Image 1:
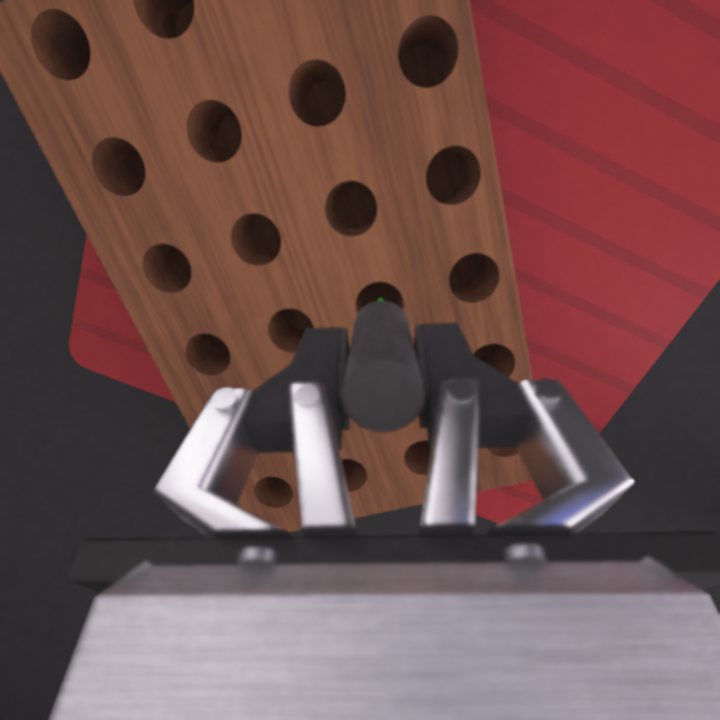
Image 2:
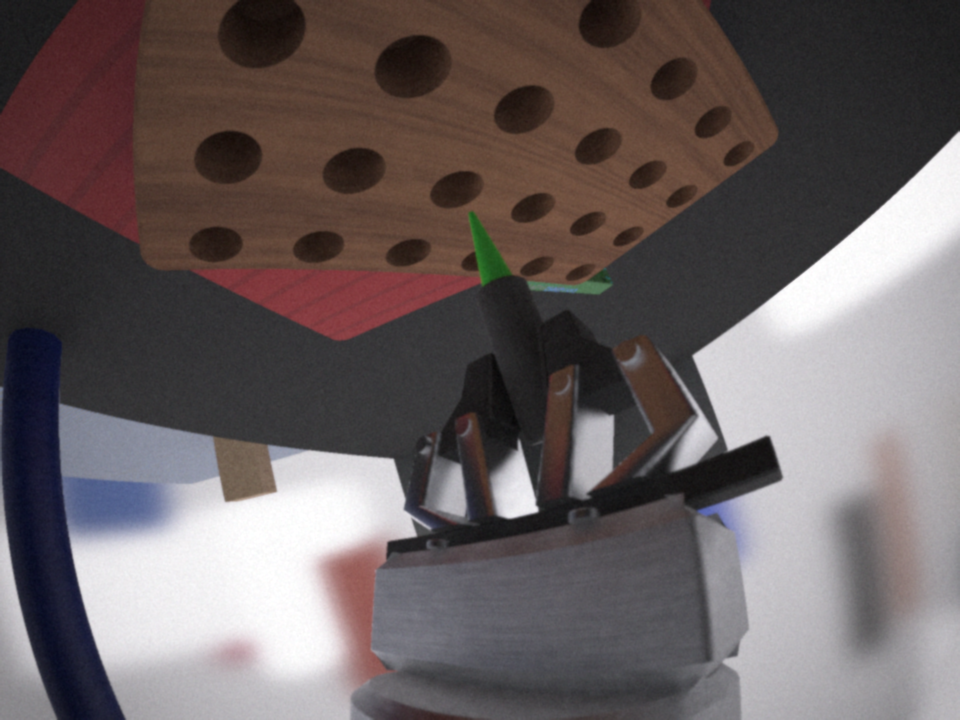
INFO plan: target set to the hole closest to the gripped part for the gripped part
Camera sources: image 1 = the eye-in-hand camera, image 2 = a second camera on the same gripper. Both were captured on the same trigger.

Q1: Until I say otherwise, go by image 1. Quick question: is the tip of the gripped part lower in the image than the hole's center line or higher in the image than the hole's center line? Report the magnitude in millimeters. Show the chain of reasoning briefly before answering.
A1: Tip at (380, 301), hole at (379, 305)
Gap along the axis ≈ 7.5 mm
Pushed straight in, it lands at (380, 295)
Its miss has a component of 10.2 px up in the image
Scale that way ≈ 2.85 px/mm
Offset = 10.2 / 2.85 = 3.6 mm
Final answer: higher, 3.6 mm
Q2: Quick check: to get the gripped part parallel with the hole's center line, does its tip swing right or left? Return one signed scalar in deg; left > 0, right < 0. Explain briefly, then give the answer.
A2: Tip at (380, 301)
50 mm back along its center line: (382, 360)
If it were straight, that would be at (382, 360)
The difference has a component of 0.7 px left
At about 4.66 px/mm, that's 0.7 / 4.66 = 0.2 mm
Its rear end leans asin(0.2 / 50) = 0° that way
Final answer: 0
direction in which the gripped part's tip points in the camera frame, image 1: [0.04, -0.39, 0.92]
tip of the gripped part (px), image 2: (471, 213)
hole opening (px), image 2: (457, 190)
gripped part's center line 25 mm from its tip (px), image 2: (498, 283)
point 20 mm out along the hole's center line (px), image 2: (477, 242)
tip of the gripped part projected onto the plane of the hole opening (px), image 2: (464, 194)
